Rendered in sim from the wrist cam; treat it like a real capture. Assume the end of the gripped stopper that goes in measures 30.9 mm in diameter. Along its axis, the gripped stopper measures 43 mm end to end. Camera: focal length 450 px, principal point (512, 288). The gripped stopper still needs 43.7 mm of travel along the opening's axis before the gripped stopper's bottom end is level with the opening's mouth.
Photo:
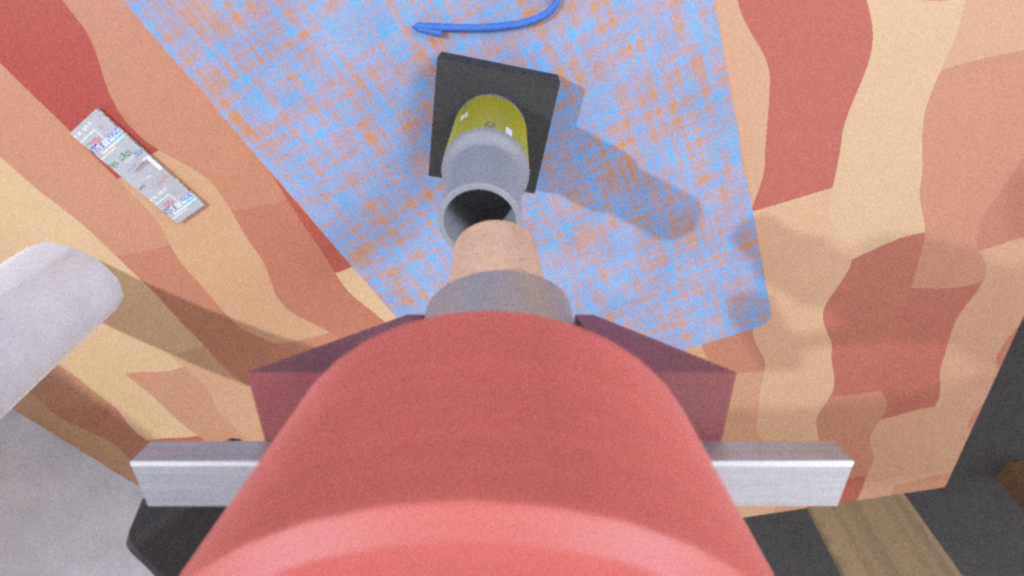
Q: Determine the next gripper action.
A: Swing the gripped stopper's tail end 5° left and 12° to the near side, pivoting on its leading end. Move the gripped stopper 6.6 mm left and 14.7 mm to the far side. Then guide it straight in.
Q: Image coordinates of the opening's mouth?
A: (479, 222)
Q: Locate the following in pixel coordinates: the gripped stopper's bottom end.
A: (495, 250)
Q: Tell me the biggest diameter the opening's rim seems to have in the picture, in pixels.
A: 73 px
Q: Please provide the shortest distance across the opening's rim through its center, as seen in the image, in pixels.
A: 63 px
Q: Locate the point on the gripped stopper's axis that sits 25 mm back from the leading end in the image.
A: (498, 309)
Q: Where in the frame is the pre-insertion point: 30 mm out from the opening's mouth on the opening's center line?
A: (475, 261)
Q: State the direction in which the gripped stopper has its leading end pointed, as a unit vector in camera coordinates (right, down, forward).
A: [-0.06, -0.76, 0.64]
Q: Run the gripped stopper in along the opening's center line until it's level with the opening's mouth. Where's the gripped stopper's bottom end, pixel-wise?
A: (498, 193)
